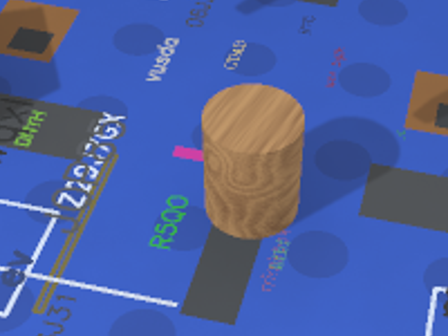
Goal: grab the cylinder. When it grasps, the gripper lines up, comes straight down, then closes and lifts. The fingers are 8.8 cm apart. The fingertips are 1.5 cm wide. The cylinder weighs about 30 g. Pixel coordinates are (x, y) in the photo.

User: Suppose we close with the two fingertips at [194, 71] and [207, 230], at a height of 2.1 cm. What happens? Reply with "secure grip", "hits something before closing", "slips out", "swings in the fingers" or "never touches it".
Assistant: slips out
